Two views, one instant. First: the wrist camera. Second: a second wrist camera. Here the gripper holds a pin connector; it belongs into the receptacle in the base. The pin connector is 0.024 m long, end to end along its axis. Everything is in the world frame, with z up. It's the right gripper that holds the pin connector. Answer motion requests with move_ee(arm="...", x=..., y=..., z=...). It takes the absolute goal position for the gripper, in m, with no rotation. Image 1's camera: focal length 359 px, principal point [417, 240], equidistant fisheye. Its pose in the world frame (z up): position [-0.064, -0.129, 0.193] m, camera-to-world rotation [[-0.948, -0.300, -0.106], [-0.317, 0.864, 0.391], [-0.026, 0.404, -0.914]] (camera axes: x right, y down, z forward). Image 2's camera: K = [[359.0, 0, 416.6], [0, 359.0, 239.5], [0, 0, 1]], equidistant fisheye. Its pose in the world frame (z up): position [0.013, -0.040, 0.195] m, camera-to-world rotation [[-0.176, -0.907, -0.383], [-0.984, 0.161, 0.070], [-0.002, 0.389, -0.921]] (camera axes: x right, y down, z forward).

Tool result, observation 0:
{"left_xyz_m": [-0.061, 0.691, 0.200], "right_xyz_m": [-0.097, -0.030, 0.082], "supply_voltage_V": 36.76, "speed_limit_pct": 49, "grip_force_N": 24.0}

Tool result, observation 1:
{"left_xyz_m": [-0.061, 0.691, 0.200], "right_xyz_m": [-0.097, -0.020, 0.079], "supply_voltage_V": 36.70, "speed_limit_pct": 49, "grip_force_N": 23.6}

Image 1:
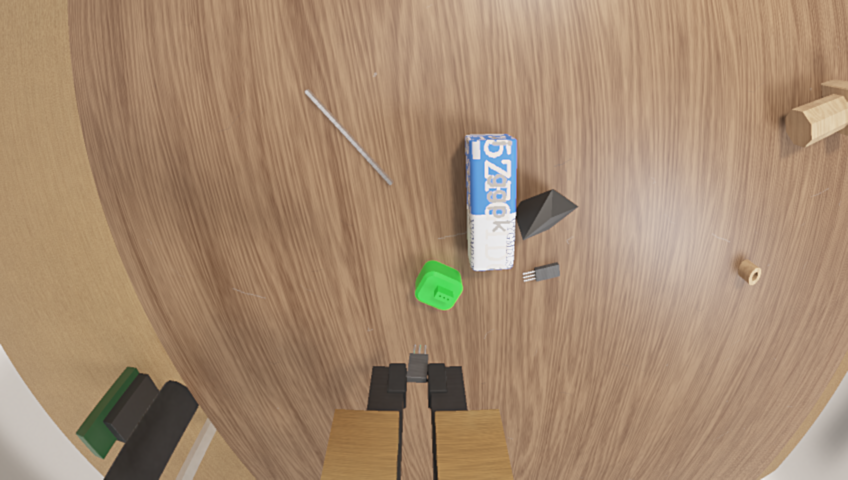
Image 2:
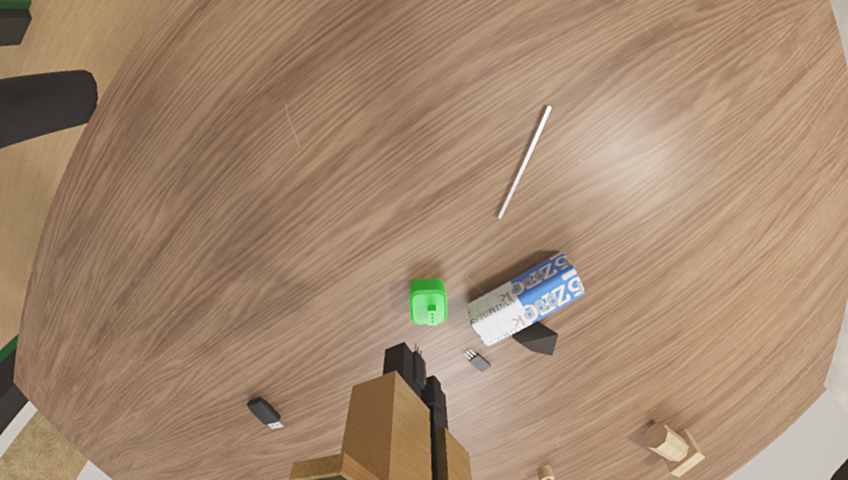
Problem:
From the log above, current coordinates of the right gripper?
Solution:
[-0.097, -0.020, 0.079]
